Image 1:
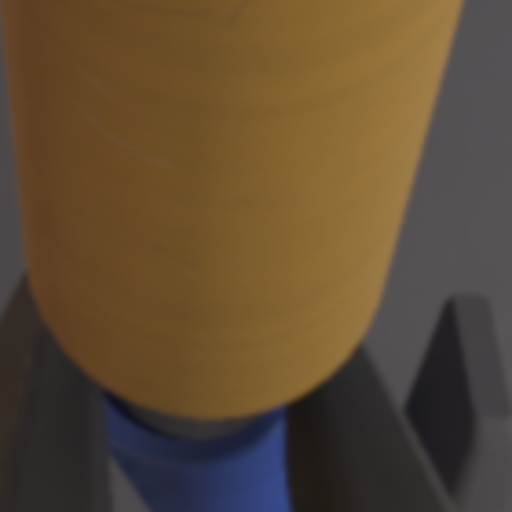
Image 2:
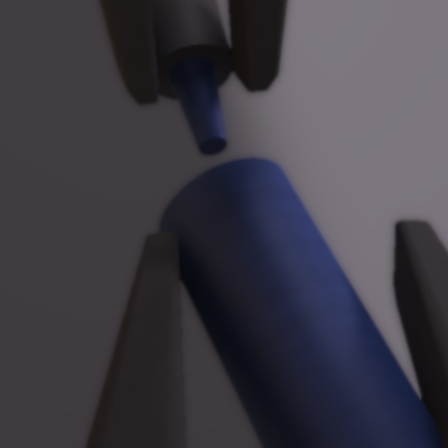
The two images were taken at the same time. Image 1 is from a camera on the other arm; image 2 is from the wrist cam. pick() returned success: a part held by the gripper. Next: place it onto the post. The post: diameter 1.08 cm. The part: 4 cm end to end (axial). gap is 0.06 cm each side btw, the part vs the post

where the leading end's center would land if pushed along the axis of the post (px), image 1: (190, 310)
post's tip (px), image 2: (213, 146)
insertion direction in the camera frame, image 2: [-0.21, -0.67, 0.71]
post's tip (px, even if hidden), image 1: (190, 398)
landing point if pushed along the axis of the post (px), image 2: (213, 172)
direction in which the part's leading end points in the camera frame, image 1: [-0.24, -0.53, -0.81]
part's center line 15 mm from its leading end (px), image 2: (284, 319)
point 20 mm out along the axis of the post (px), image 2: (260, 313)
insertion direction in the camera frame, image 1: [-0.05, -0.52, -0.85]
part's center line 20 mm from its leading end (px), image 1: (244, 435)
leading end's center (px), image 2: (222, 204)
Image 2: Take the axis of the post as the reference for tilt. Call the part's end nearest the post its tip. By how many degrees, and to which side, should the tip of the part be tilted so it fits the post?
11° to the right
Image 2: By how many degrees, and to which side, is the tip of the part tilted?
11° to the left
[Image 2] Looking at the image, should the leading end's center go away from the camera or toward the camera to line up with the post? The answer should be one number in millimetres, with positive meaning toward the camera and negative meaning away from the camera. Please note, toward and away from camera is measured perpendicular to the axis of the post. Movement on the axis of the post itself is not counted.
4.8
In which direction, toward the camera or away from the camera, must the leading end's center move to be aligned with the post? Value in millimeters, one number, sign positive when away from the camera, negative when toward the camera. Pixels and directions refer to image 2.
-4.8
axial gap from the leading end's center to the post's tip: 4.1 mm
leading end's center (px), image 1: (189, 332)
